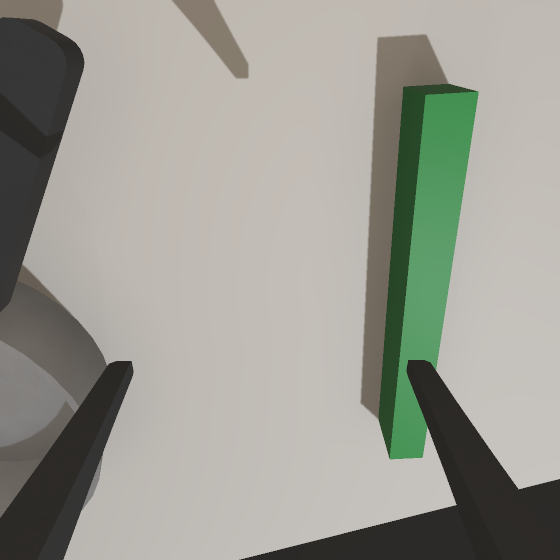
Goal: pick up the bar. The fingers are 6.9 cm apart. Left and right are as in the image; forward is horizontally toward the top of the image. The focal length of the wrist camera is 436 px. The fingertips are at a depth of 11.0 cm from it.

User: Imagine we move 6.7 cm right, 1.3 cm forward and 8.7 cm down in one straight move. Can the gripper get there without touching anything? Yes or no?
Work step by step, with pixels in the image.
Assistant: Path of the gripper's tip: [270, 365] to [433, 199]
Height above the table: 10.2 cm to 1.5 cm
Nothing is in the way.
Answer: Yes
